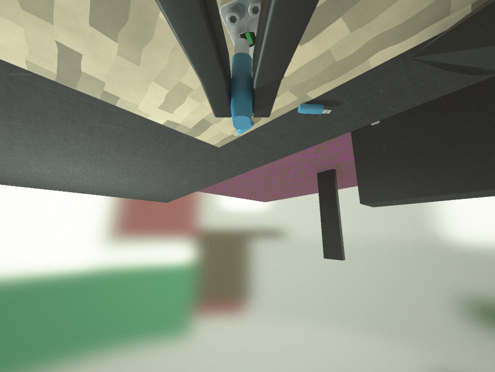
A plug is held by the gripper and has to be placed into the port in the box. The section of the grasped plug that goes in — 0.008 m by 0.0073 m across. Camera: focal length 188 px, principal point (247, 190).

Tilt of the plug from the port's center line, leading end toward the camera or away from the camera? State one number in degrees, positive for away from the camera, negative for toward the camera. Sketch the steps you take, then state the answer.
Leading end at (242, 45)
30 mm back along its center line: (241, 94)
If it were straight, that would be at (241, 94)
The difference has a component of 0.1 px away from the camera
At about 1.48 px/mm, that's 0.1 / 1.48 = 0.1 mm
Its tail end leans asin(0.1 / 30) = 0° that way
Final answer: 0
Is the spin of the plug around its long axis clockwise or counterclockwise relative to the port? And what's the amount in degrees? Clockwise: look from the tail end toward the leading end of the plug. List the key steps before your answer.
Across its leading end, its midline runs from (235, 45) to (249, 45)
Matched to the port, that would run from (235, 47) to (248, 43)
So it's rolled about 20° clockwise
Final answer: clockwise, 20°
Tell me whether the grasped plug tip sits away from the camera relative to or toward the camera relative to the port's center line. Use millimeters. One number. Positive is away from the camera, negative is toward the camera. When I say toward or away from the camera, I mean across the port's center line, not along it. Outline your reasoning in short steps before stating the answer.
Leading end at (242, 45), port at (249, 39)
Gap along the axis ≈ 3.3 mm
Pushed straight in, it lands at (242, 40)
Its miss has a component of 1.2 px away from the camera
Scale that way ≈ 1.89 px/mm
Offset = 1.2 / 1.89 = 0.6 mm
Final answer: 0.6
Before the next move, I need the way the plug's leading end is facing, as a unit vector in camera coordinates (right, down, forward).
[0.00, -0.97, 0.23]
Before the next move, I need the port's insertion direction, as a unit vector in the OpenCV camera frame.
[0.01, -0.97, 0.23]
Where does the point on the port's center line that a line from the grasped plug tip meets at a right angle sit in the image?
(249, 44)
